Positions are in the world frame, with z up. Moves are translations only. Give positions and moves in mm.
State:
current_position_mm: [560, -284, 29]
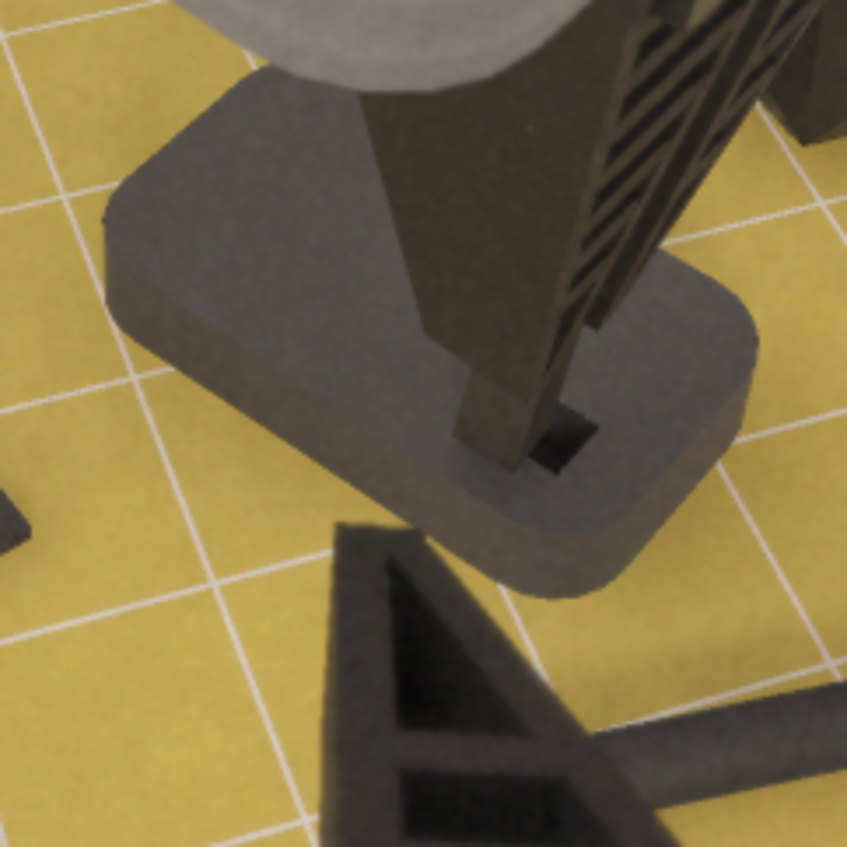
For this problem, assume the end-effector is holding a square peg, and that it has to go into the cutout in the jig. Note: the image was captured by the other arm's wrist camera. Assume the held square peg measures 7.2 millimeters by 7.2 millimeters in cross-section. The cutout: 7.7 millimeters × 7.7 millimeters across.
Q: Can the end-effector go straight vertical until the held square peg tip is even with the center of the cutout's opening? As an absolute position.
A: [560, -284, 28]
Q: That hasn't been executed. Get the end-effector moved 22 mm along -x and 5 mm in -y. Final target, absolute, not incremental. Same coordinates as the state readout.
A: [538, -289, 29]
